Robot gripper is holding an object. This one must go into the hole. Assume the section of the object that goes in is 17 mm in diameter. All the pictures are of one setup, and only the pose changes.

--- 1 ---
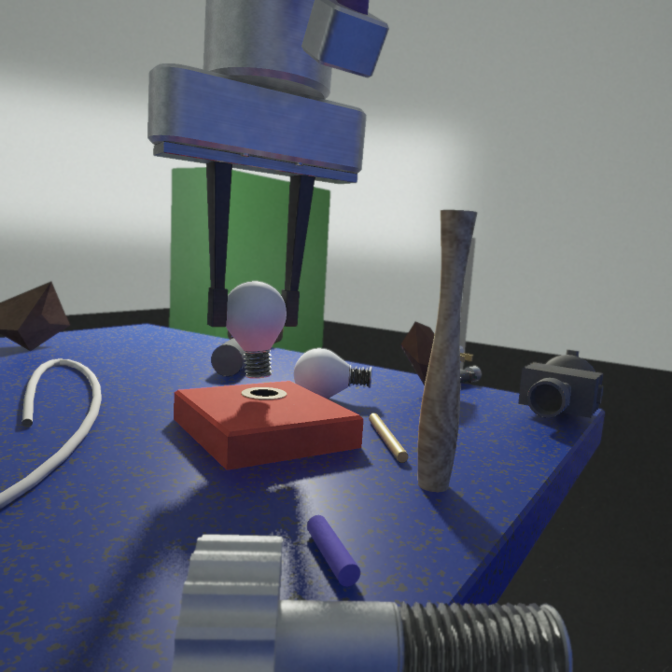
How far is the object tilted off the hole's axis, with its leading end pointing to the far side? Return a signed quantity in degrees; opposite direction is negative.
-2

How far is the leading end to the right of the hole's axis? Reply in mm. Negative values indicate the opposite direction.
-4
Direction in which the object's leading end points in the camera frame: [0.04, 0.99, 0.15]

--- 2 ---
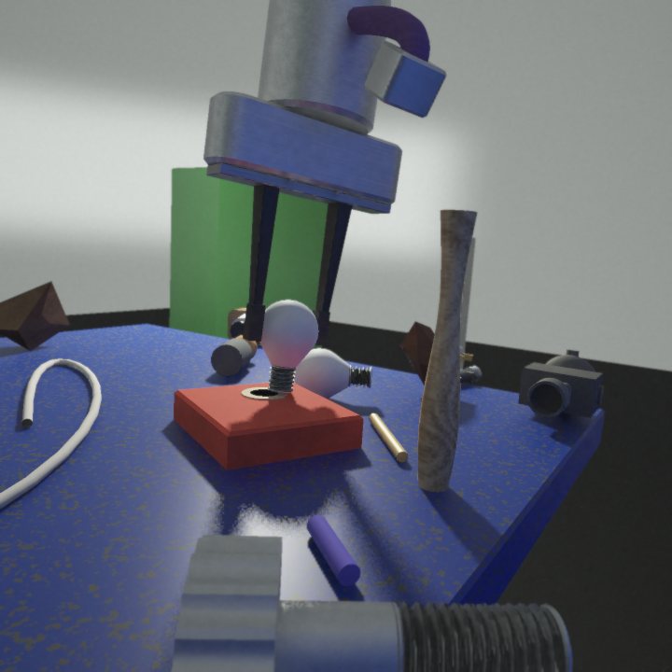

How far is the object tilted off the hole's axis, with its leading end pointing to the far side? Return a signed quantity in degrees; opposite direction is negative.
-3

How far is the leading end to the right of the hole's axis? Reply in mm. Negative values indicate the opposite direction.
10
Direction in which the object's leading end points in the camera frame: [-0.14, 0.98, 0.11]

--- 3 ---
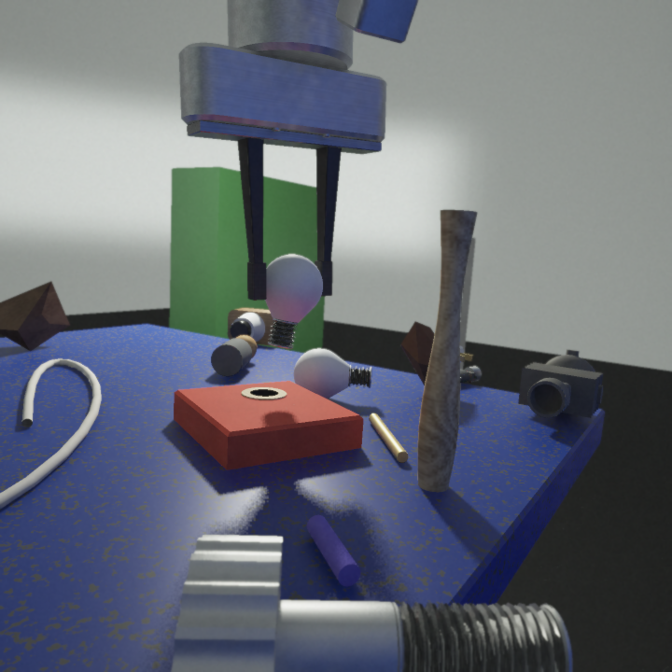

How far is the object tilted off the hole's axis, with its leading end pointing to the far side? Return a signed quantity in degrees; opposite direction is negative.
-5

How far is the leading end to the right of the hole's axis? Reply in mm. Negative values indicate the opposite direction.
9
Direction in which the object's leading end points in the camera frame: [-0.20, 0.98, 0.06]

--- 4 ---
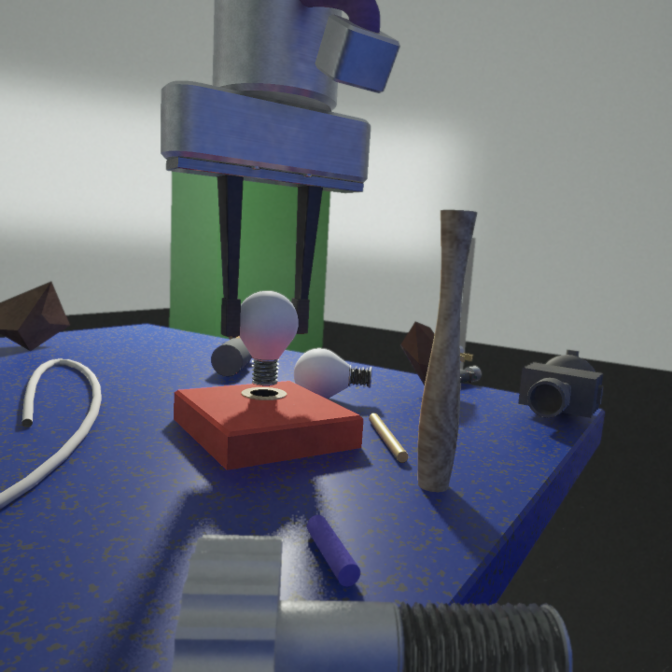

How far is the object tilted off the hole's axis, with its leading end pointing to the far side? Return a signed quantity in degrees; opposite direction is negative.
0

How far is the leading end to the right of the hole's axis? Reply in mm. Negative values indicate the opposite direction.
0
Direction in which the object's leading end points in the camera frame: [-0.06, 0.98, 0.17]

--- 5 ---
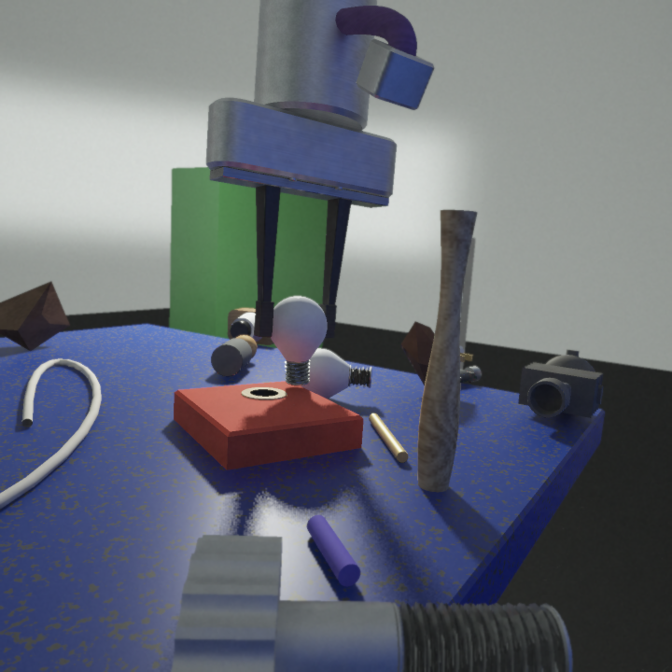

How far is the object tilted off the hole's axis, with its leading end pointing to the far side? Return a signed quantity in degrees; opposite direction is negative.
7

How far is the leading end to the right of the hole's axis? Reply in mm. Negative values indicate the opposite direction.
21
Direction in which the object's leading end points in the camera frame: [-0.03, 0.96, 0.28]

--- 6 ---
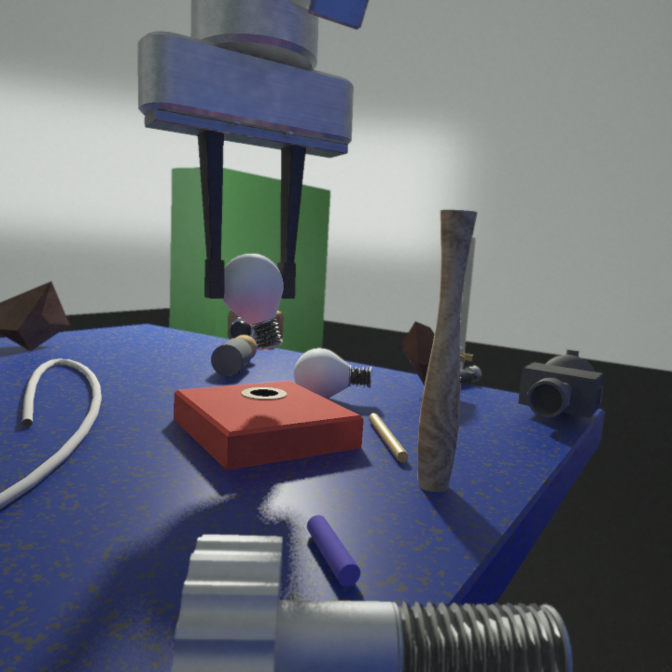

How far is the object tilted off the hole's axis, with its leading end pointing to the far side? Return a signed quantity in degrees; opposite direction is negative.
-4

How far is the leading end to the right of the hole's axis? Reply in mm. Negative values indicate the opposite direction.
3
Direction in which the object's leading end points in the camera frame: [0.28, 0.95, 0.14]

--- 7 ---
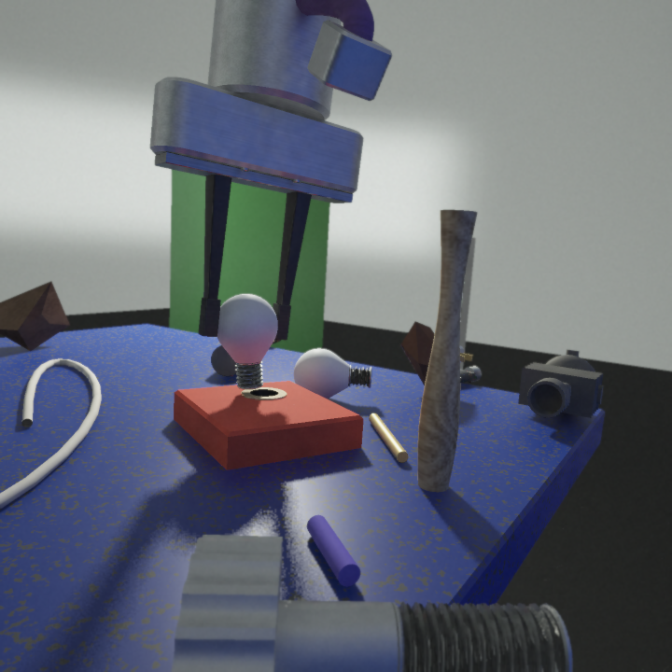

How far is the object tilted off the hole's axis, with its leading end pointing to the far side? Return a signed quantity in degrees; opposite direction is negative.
2

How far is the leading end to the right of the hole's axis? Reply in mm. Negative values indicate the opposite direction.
-9
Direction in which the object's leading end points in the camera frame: [0.02, 0.98, 0.22]

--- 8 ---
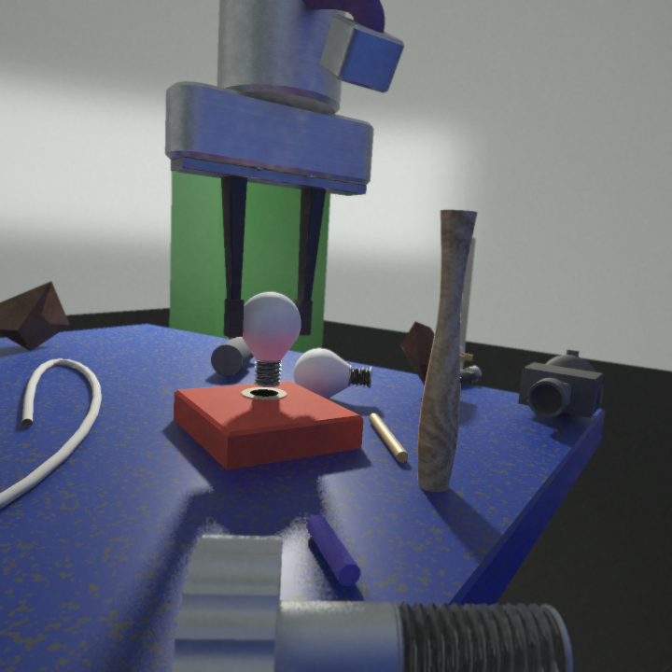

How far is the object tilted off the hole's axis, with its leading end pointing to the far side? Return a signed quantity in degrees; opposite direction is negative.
-1

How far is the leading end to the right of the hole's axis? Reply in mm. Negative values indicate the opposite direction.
2
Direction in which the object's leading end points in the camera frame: [-0.06, 0.99, 0.14]
